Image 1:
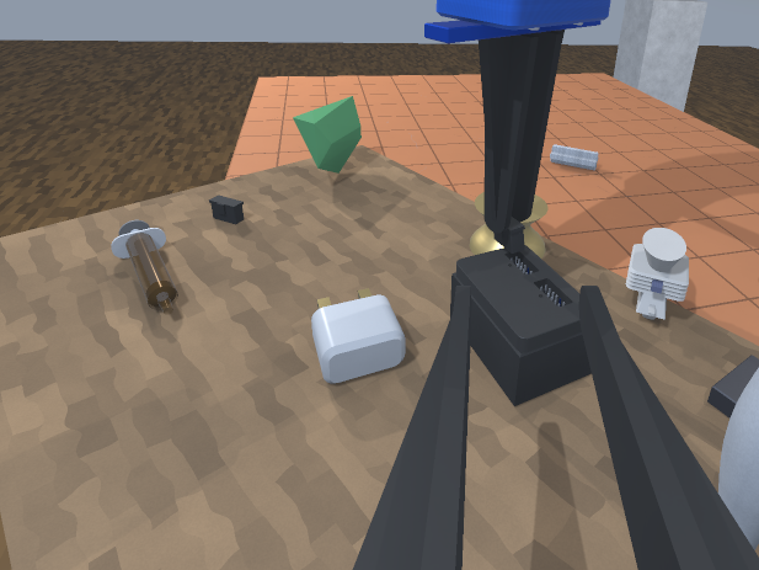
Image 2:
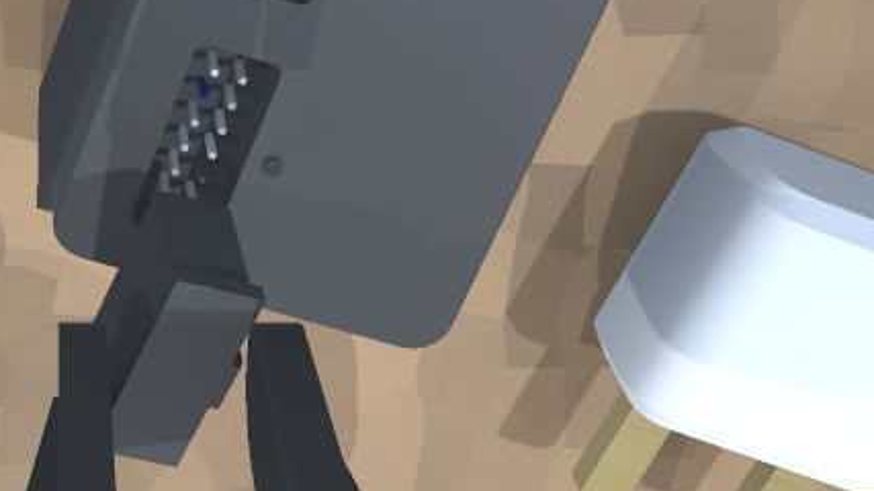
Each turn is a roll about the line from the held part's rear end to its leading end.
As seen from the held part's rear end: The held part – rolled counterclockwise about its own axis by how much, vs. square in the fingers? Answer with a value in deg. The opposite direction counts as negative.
-19.8
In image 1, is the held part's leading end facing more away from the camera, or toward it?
away
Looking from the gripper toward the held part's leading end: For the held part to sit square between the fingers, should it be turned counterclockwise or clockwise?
counterclockwise
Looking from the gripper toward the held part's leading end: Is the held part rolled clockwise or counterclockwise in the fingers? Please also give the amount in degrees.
19.8° clockwise
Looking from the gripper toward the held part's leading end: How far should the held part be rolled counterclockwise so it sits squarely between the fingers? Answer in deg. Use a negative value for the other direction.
+19.8
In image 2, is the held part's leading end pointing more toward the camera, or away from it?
away
